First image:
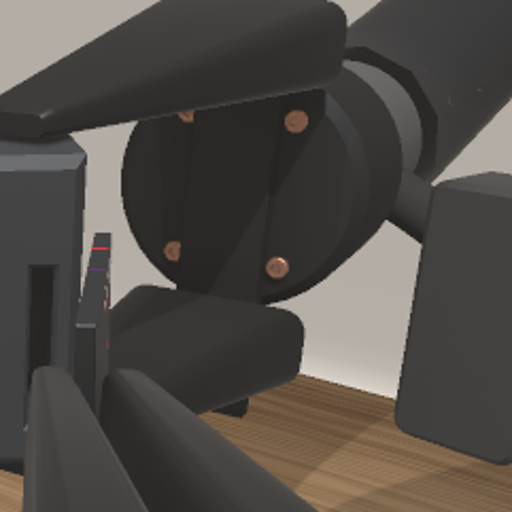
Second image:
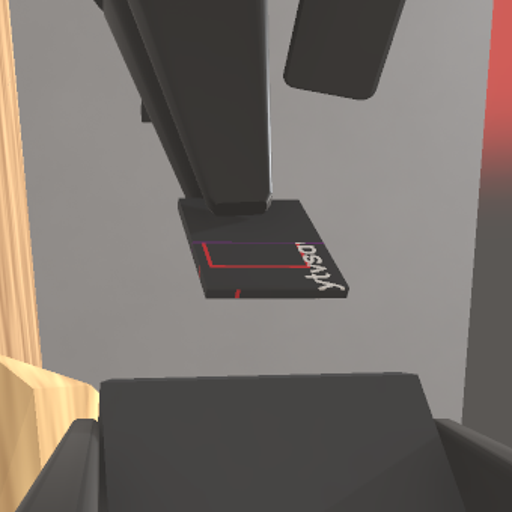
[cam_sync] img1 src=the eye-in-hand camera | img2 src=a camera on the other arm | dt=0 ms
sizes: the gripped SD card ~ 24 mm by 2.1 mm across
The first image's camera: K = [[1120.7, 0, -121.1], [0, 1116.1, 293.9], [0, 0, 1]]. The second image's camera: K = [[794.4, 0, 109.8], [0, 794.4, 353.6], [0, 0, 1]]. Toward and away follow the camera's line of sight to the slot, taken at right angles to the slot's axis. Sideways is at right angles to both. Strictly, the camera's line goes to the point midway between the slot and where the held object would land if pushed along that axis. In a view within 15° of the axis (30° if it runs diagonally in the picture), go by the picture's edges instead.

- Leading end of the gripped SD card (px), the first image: [101, 319]
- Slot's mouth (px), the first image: [40, 349]
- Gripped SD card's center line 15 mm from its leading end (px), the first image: [94, 365]
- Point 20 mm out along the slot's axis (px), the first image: [65, 408]
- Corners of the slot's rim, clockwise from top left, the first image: [32, 269], [54, 268], [48, 425], [27, 426]
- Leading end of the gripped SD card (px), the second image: [278, 293]
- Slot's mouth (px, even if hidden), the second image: [223, 390]
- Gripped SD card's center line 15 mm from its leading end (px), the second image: [257, 247]
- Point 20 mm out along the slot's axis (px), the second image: [206, 294]
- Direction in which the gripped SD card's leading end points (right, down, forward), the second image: [0.08, 0.62, -0.78]
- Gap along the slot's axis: 15.5 mm
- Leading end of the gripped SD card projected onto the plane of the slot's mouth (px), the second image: [296, 370]
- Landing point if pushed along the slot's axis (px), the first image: [78, 280]
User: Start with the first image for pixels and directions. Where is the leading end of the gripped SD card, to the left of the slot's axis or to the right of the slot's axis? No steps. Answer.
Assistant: Right
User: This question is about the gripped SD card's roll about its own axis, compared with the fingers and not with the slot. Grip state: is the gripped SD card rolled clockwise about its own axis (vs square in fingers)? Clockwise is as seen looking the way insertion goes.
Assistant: No
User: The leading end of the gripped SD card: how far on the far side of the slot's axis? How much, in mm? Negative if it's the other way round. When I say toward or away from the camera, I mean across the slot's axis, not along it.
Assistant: -7.2
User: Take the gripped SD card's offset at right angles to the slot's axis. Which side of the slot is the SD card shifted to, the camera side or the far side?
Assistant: The camera side, 7.2 mm.
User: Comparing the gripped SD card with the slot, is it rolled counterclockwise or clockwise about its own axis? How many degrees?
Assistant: 1.8° counterclockwise
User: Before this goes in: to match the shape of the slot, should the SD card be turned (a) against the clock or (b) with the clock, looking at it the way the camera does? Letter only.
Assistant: b
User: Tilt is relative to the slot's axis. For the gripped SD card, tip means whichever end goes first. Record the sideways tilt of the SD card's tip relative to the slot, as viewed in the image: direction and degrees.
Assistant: Right, 14.0°
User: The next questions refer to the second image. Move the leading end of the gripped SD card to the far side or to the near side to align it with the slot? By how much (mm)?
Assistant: 1.7 mm to the far side
